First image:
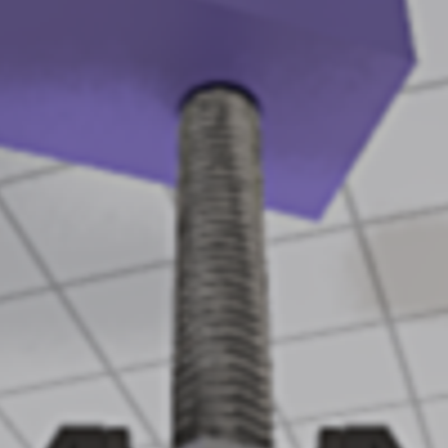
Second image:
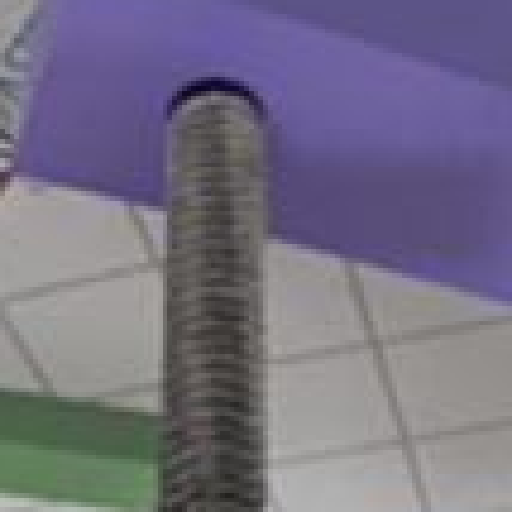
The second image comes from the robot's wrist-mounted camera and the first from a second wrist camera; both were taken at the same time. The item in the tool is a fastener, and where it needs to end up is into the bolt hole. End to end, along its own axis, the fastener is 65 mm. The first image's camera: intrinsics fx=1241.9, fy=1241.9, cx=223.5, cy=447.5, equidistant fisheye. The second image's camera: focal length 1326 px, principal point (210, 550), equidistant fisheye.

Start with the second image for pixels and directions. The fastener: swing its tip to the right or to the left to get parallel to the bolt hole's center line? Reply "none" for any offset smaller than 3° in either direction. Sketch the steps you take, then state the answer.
Tip at (216, 124)
30 mm back along its center line: (213, 357)
If it were straight, that would be at (217, 333)
The difference has a component of 3.3 px to the left
At about 10.93 px/mm, that's 3.3 / 10.93 = 0.3 mm
Its rear end leans asin(0.3 / 30) = 1° that way, so its tip points to the right
Answer: none
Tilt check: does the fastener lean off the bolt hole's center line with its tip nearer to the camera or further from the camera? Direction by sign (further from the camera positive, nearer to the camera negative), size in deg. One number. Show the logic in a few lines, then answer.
If it were straight, the fastener would be seen about 39° from end-on
It's seen about 46° from end-on
Its rear end leans 46 - 39 = 7° further from the camera, so its tip points nearer to the camera
Answer: -7
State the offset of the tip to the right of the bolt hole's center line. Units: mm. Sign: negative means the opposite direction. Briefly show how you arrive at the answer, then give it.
Tip at (216, 124), bolt hole at (215, 114)
Gap along the axis ≈ 1.7 mm
Pushed straight in, it lands at (216, 114)
Its miss has a component of 0.6 px to the right
Scale that way ≈ 9.41 px/mm
Offset = 0.6 / 9.41 = 0.1 mm
Answer: 0.1
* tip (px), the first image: (219, 122)
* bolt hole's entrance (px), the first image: (219, 112)
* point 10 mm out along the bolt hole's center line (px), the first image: (219, 170)
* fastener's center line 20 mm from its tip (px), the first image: (220, 230)
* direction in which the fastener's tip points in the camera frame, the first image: [-0.01, -0.77, 0.63]
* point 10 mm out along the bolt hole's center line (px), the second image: (215, 175)
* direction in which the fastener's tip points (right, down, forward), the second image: [0.01, -0.90, 0.43]
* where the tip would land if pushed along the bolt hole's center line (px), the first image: (219, 112)
